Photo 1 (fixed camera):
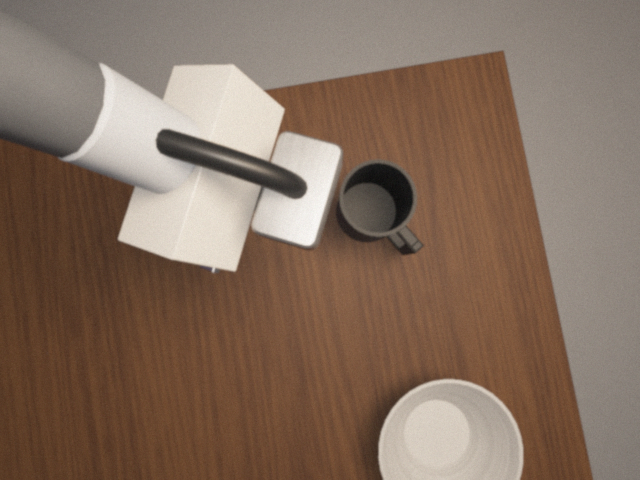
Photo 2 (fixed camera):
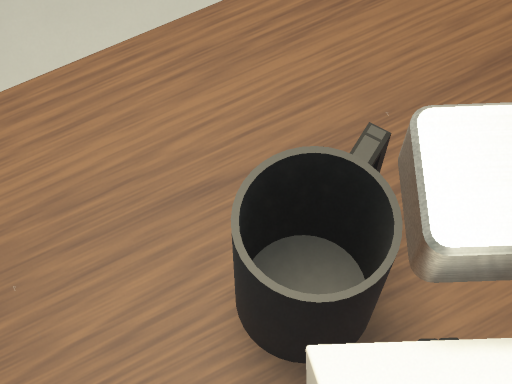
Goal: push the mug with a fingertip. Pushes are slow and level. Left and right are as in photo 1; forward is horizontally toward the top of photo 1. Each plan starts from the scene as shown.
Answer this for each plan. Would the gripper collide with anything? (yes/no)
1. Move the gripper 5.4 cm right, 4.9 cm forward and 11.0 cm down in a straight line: yes
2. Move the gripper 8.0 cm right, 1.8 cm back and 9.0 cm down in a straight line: yes
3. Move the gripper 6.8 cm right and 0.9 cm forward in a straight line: no
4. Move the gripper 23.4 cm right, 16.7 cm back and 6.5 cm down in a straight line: no
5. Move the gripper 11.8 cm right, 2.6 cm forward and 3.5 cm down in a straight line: yes
